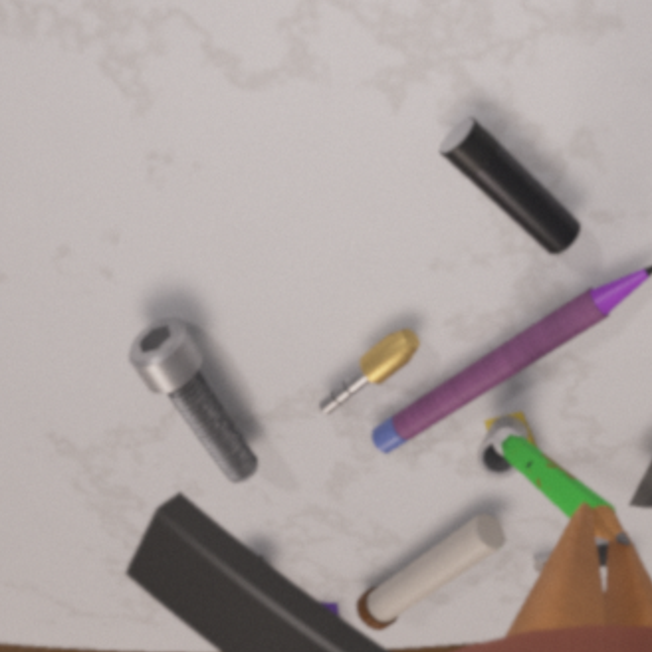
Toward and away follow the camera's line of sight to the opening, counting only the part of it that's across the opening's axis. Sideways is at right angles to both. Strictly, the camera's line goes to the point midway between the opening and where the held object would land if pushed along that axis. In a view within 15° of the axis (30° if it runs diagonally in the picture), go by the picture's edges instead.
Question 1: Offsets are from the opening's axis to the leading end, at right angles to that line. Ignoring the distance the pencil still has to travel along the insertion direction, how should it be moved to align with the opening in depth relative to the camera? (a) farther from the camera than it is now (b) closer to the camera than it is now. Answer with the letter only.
a
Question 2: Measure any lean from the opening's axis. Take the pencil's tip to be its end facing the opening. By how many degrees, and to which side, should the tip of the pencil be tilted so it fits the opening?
18° to the right
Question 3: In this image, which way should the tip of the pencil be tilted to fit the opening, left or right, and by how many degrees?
Right, 18 degrees
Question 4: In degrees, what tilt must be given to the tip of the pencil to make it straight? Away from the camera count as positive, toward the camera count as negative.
-12°
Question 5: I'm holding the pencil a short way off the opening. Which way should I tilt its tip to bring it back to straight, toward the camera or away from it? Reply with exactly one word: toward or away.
toward
